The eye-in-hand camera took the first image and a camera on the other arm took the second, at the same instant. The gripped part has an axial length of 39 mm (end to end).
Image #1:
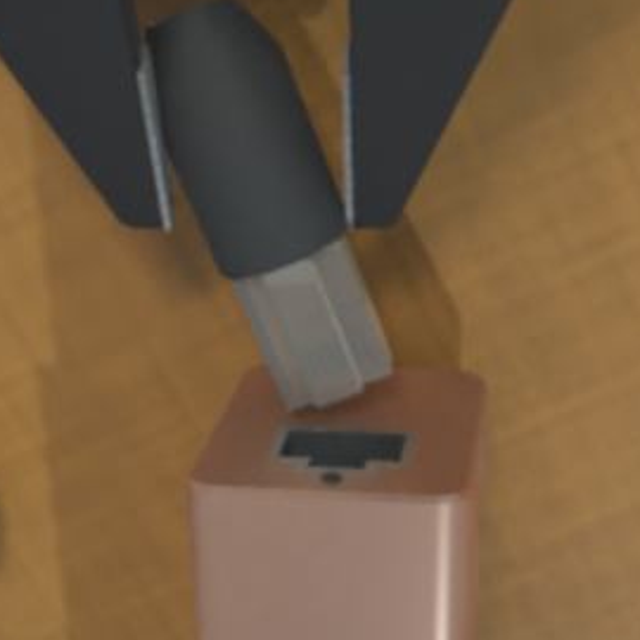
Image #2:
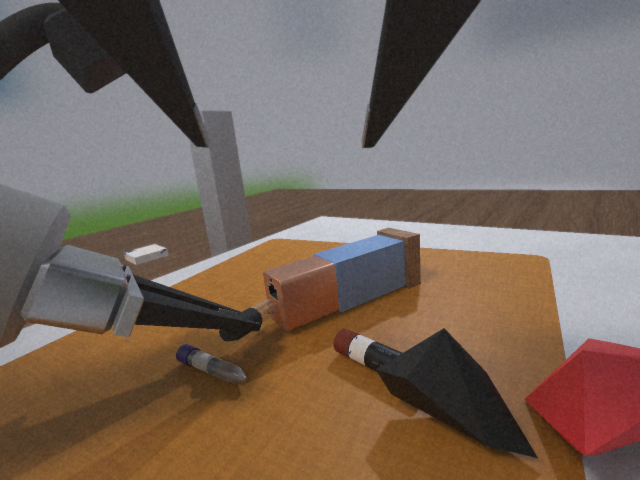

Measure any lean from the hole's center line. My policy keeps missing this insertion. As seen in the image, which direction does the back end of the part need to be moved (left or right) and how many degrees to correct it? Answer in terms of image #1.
Right, 21 degrees
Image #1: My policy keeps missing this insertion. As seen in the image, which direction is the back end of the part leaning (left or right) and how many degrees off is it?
Left, 21 degrees
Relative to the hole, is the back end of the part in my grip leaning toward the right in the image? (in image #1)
No
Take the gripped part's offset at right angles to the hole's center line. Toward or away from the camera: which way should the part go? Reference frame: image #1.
Toward the camera
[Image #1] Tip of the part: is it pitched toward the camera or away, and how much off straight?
Toward, 2°
